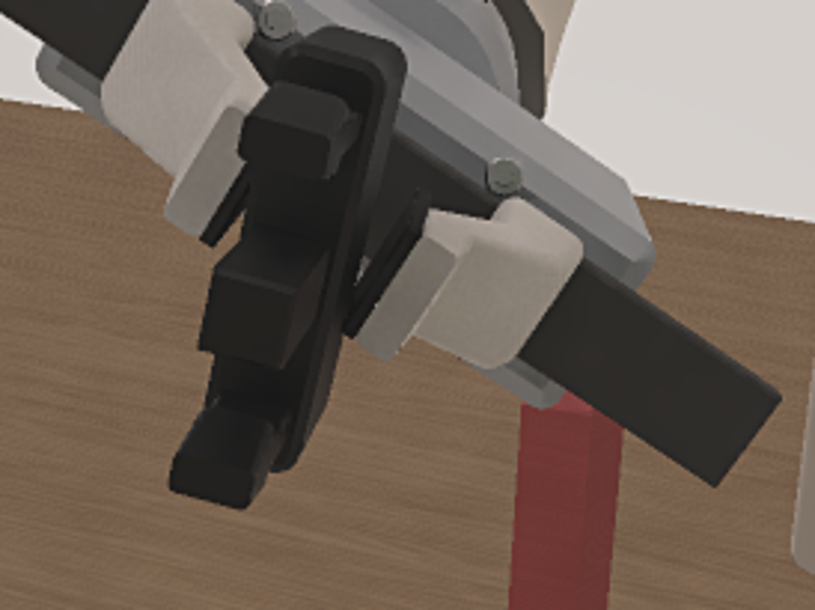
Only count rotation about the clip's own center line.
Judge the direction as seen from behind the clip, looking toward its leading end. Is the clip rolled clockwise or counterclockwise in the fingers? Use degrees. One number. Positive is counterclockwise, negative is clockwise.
-19
